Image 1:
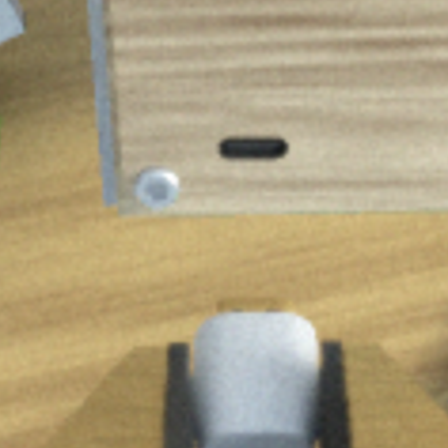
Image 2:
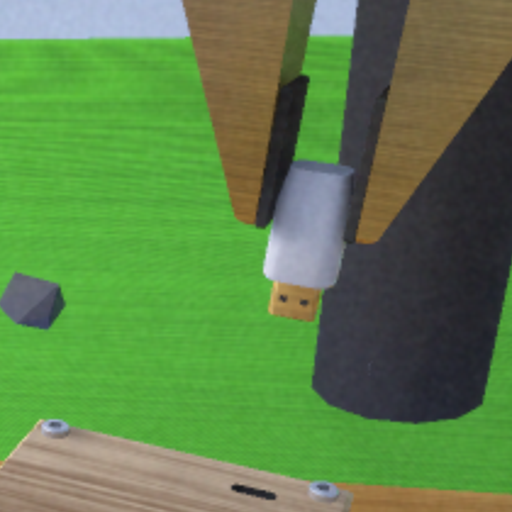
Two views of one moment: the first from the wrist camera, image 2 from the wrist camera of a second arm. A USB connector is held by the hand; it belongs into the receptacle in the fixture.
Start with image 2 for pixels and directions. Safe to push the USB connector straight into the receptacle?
Yes. It's lined up and straight, so slide it straight in.
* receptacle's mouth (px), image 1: x=253, y=148
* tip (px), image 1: x=254, y=306
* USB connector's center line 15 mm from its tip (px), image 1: x=255, y=391
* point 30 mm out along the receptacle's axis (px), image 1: x=254, y=276
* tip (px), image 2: x=291, y=316
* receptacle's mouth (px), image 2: x=253, y=492
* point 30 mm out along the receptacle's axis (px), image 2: x=284, y=347
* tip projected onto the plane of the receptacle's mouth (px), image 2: x=253, y=492
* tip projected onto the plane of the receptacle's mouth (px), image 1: x=252, y=148
